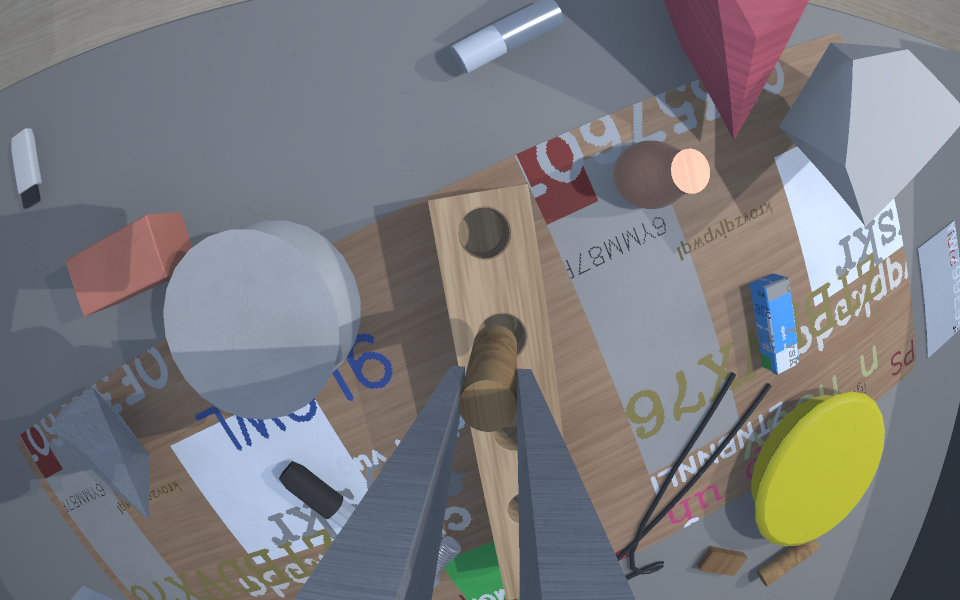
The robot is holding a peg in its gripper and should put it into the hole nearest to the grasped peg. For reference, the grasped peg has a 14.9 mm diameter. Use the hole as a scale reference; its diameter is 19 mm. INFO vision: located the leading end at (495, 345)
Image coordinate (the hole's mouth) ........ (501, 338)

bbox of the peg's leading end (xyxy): [473, 324, 516, 365]
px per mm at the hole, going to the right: 2.6
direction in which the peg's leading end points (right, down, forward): [0.07, -0.25, 0.97]
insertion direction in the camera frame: [-0.07, -0.20, 0.98]
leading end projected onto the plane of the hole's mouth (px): (490, 330)
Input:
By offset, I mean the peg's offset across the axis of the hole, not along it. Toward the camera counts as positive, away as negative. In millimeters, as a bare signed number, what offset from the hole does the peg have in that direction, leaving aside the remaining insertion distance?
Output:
4.5
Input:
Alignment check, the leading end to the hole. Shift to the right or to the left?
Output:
right
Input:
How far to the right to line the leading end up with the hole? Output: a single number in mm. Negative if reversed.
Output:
3.0
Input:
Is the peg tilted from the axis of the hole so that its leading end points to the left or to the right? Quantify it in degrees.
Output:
right, 8°
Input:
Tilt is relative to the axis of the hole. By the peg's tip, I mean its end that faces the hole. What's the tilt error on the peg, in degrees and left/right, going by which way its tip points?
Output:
8° right
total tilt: 8°
